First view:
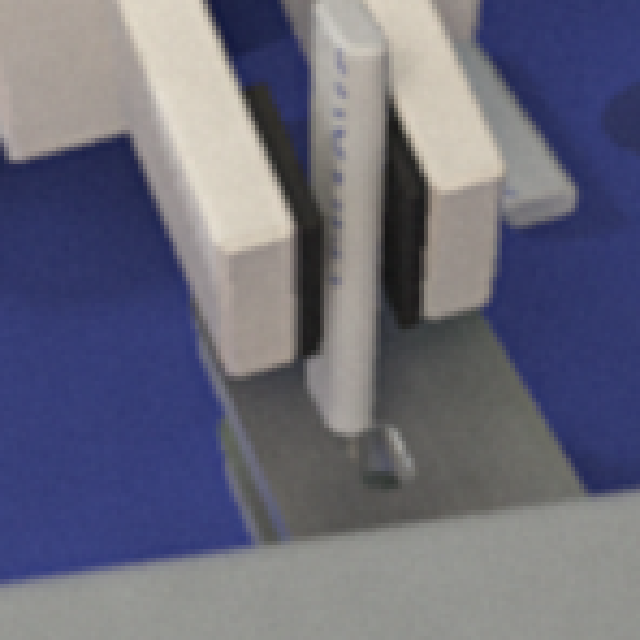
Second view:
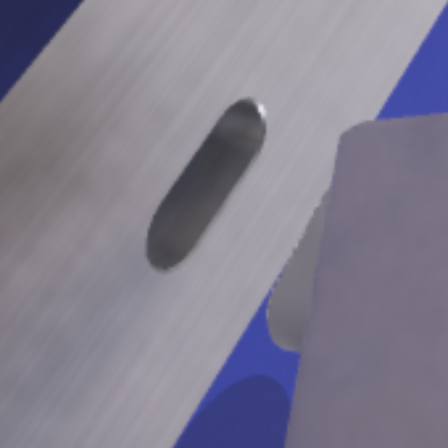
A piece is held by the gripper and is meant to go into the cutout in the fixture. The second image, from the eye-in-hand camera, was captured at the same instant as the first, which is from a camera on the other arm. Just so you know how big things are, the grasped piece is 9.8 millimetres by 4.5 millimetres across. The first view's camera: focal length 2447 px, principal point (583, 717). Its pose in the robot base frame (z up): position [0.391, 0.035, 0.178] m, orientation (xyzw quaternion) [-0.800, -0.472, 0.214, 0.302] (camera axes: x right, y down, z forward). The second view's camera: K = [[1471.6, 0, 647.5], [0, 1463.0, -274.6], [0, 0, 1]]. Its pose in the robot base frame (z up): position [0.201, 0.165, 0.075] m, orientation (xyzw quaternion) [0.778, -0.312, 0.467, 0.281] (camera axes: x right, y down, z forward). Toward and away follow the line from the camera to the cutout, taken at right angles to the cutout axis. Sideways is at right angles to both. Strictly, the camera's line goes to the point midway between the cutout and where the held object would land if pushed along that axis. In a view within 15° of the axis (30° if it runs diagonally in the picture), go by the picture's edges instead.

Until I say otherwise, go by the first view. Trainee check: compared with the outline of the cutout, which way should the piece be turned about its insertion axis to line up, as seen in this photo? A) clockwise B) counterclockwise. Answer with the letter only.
A

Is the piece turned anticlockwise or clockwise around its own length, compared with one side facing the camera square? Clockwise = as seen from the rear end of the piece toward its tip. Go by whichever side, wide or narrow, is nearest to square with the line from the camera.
Anticlockwise

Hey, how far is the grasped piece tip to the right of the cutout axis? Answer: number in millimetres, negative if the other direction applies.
-2.9

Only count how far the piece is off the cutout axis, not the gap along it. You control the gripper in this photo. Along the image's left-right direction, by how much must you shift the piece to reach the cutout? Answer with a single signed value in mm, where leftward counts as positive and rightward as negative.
-2.9 mm

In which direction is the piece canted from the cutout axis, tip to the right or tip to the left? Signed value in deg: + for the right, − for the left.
-8.8
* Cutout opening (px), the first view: (377, 456)
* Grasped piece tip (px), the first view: (339, 406)
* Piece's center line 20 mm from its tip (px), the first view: (344, 231)
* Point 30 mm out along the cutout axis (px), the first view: (337, 196)
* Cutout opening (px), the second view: (209, 183)
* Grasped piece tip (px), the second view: (311, 256)
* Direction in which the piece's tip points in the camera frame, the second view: [-0.89, 0.00, 0.46]
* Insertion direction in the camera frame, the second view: [-0.90, -0.15, 0.41]
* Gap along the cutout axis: 6.5 mm
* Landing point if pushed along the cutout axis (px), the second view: (218, 222)
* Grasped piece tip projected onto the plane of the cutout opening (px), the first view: (347, 458)
